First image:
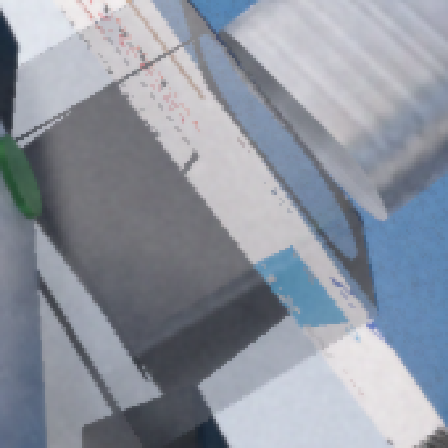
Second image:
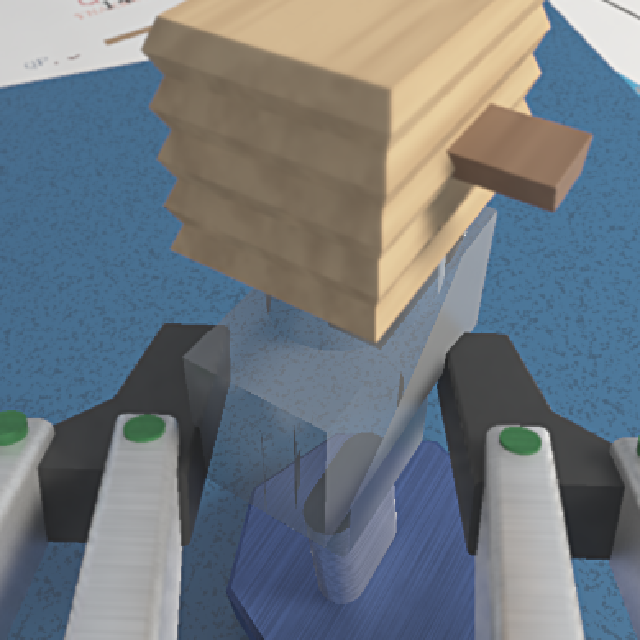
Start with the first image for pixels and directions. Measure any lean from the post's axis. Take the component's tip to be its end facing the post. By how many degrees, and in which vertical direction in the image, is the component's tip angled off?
6° down
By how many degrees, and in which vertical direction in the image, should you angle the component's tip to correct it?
6° up
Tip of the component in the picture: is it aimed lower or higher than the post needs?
lower
